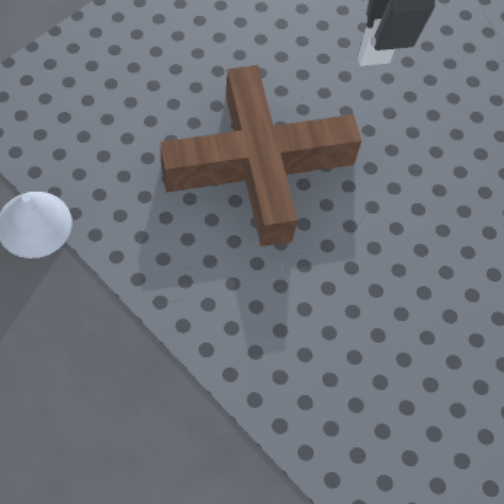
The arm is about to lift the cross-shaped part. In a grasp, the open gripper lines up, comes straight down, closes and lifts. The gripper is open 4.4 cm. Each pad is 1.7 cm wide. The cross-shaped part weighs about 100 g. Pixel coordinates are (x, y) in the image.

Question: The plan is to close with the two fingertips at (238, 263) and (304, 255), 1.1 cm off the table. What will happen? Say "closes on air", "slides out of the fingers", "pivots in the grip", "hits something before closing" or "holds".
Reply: closes on air
